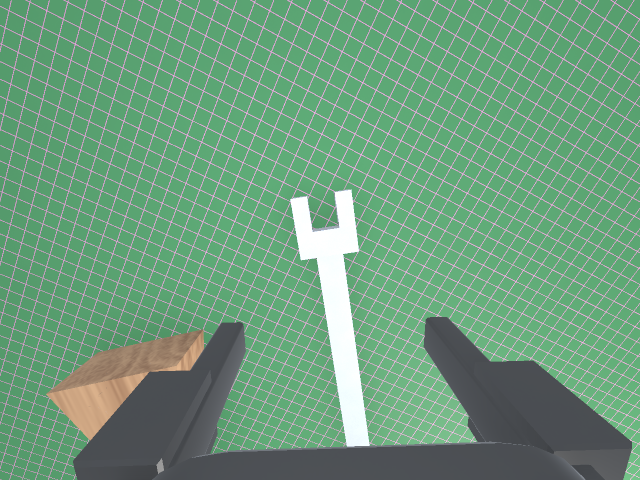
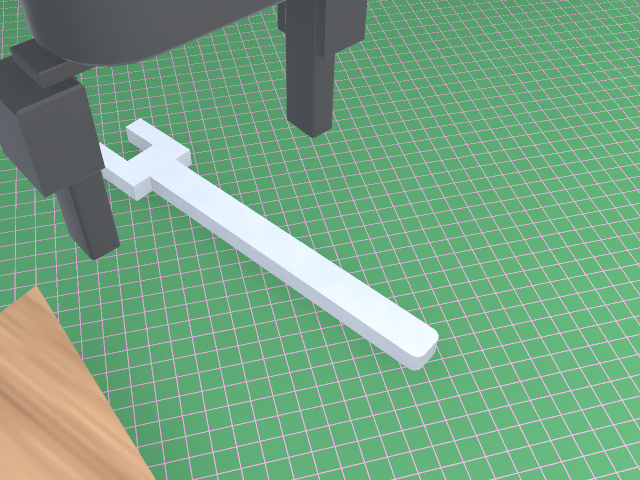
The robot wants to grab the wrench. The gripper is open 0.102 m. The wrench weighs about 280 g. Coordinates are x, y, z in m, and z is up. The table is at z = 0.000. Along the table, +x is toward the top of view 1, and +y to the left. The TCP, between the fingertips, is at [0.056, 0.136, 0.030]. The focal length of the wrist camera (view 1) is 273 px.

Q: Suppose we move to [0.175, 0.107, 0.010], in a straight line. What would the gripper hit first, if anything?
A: Nothing

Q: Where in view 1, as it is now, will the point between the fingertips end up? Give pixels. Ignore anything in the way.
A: [387, 118]

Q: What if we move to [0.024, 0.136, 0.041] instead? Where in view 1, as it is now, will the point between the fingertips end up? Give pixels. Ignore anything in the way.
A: [335, 395]

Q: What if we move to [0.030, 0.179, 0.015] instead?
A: [266, 358]
